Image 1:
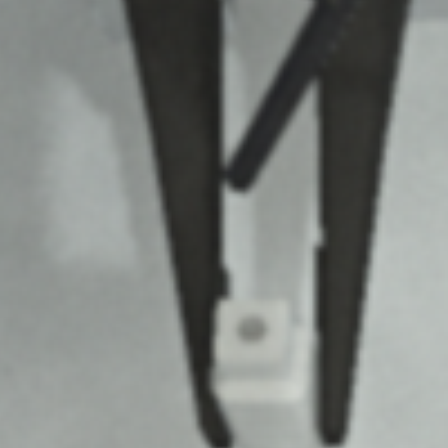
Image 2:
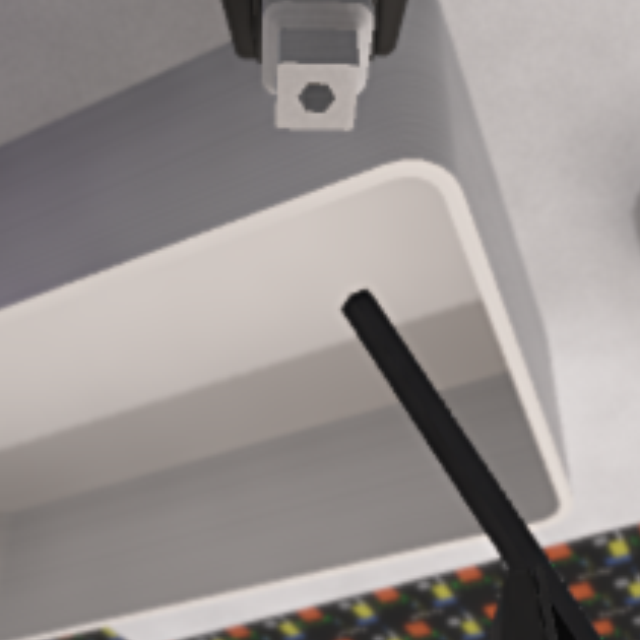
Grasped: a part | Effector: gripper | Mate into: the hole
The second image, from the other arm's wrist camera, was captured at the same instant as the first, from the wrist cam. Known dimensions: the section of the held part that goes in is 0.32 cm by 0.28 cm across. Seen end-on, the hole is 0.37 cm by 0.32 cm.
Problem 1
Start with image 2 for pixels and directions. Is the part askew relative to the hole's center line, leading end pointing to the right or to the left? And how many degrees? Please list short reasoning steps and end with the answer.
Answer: Leading end at [356, 301]
30 mm back along its center line: [547, 591]
If it were straight, that would be at [367, 625]
The difference has a component of 184.7 px to the right
At about 13.86 px/mm, that's 184.7 / 13.86 = 13.3 mm
Its rear end leans asin(13.3 / 30) = 26° that way, so its leading end points to the left
So: 26° left
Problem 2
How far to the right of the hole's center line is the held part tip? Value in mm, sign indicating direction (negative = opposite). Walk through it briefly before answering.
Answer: Leading end at [356, 301], hole at [316, 97]
Gap along the axis ≈ 25.9 mm
Pushed straight in, it lands at [348, 89]
Its miss has a component of 32.1 px to the right
Scale that way ≈ 10.5 px/mm
Offset = 32.1 / 10.5 = 3.1 mm
So: +3.1
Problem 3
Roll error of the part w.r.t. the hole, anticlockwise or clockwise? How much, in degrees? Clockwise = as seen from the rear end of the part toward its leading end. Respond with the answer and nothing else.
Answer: 3° anticlockwise
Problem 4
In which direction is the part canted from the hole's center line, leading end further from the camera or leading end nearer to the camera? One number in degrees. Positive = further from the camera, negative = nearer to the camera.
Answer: -4
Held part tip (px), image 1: [237, 180]
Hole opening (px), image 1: [251, 329]
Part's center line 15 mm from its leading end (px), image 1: [289, 86]
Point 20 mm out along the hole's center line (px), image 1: [217, 226]
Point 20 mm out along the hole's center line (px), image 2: [319, 255]
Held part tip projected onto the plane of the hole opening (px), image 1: [279, 321]
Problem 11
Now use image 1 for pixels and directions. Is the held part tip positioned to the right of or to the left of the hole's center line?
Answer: Right
